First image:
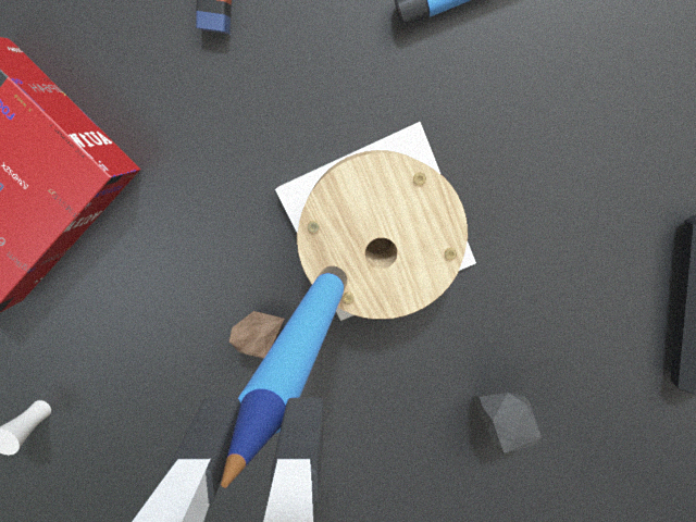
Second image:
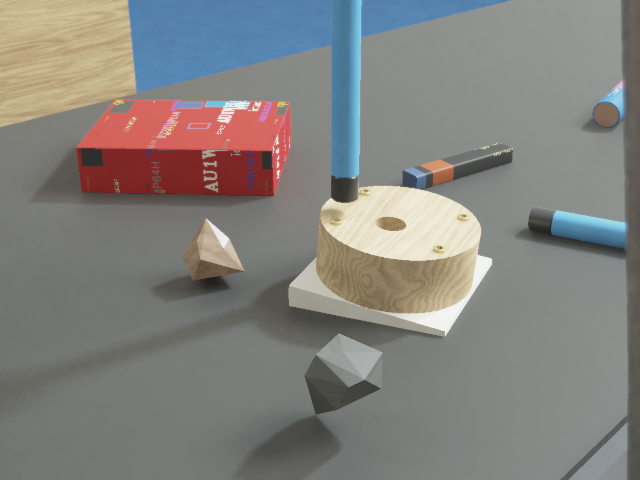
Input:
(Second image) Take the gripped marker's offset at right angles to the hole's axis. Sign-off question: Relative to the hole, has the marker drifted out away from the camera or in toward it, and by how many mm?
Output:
Out away from the camera, 8.5 mm
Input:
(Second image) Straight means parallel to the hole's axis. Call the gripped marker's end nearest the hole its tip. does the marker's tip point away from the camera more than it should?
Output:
no
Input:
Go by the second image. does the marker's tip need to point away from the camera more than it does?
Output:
yes
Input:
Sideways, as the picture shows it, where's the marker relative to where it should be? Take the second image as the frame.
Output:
Too far left
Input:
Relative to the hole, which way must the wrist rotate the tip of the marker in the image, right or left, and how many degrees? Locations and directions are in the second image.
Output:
Left, 5 degrees
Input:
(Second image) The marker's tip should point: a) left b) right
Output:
a
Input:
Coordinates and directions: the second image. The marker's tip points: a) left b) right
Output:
b
